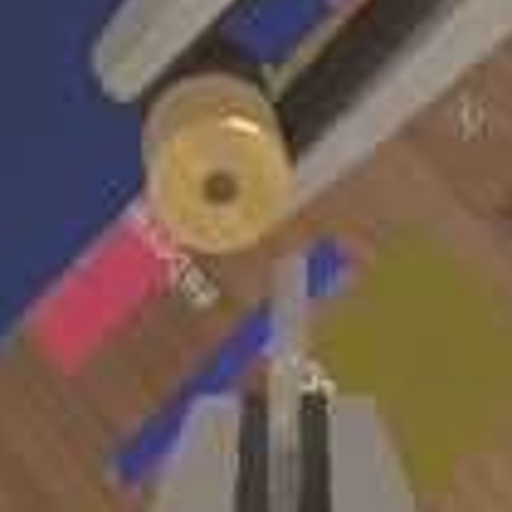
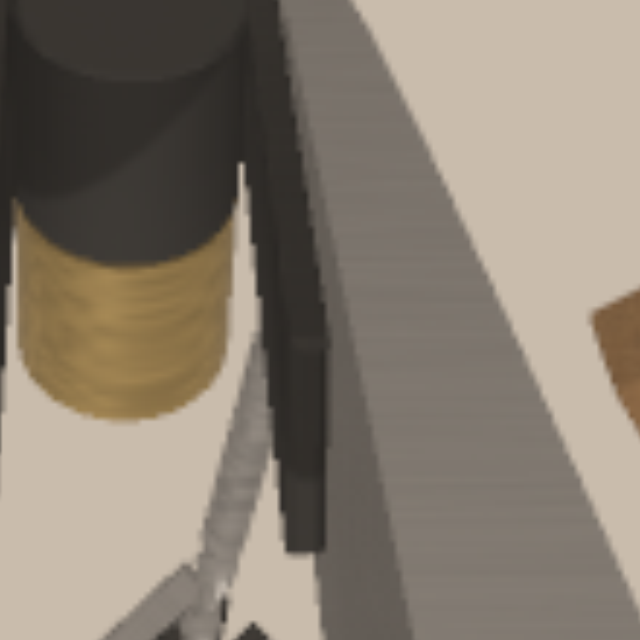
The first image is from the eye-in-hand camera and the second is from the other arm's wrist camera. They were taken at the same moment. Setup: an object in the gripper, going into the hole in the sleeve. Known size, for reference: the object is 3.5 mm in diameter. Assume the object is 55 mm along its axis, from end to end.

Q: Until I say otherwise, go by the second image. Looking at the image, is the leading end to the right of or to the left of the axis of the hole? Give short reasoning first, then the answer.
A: Leading end at (278, 338), hole at (122, 338)
Gap along the axis ≈ 1.1 mm
Pushed straight in, it lands at (279, 327)
Its miss has a component of 155.5 px to the right
Scale that way ≈ 14.03 px/mm
Offset = 155.5 / 14.03 = 11.1 mm
Answer: Right
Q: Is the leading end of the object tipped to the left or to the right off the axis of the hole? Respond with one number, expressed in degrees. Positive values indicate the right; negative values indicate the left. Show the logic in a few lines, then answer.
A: Leading end at (278, 338)
30 mm back along its center line: (211, 580)
If it were straight, that would be at (256, 600)
The difference has a component of 45.4 px to the left
At about 12.54 px/mm, that's 45.4 / 12.54 = 3.6 mm
Its tail end leans asin(3.6 / 30) = 7° that way, so its leading end points to the right
Answer: 7
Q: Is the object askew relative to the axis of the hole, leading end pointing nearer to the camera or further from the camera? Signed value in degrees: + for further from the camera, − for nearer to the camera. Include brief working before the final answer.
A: Leading end at (278, 338)
30 mm back along its center line: (211, 580)
If it were straight, that would be at (256, 600)
The difference has a component of 14.4 px further from the camera
At about 11.15 px/mm, that's 14.4 / 11.15 = 1.3 mm
Its tail end leans asin(1.3 / 30) = 2° that way, so its leading end points nearer to the camera
Answer: -2
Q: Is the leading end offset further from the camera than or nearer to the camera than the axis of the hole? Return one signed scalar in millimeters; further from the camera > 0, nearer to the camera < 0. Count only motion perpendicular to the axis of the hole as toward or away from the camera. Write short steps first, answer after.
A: The second image: leading end at (278, 338), hole at (122, 338)
The first image: leading end at (290, 267), hole at (220, 188)
Let g be the gap along the axis, d the offset away from the second image's camera, and s the offset to the right in the second image
s ≈ 11.1 mm
In the second image it looks -0.3 mm out along the axis: 0.66 g - 0.75 d + 0.04 s = -0.3
In the first image it looks 9.4 mm out along the axis: 0.38 g + 0.61 d + 0.69 s = 9.4
Solving: g = 1.2 mm, d = 2.1 mm
Answer: 2.1
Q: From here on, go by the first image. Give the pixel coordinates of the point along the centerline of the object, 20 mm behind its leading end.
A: (288, 350)
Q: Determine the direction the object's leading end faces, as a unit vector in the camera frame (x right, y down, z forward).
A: [0.01, -0.31, 0.95]
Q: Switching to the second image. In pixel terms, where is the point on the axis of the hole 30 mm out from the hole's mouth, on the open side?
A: (115, 603)
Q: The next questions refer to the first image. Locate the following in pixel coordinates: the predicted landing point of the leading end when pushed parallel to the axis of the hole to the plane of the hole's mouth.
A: (289, 262)
